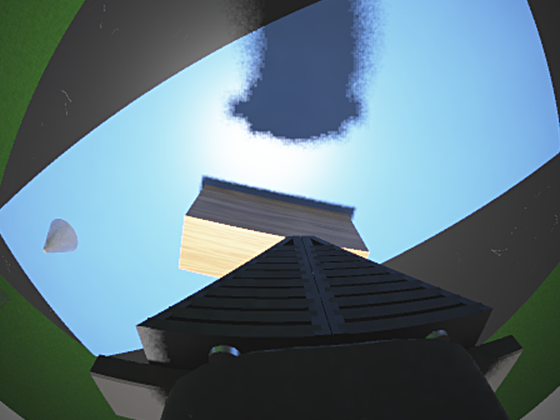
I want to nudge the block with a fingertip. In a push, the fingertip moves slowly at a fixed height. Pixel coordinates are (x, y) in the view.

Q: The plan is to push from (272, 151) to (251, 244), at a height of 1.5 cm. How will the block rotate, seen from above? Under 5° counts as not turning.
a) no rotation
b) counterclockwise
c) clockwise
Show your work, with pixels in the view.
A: In the view, it goes mostly down.
The center of mass is at (272, 240). Projected to the push's height, it's at (272, 229).
The push's line passes left of the center of mass.
Pushing down, left of the center of mass, turns it counterclockwise.
Answer: b
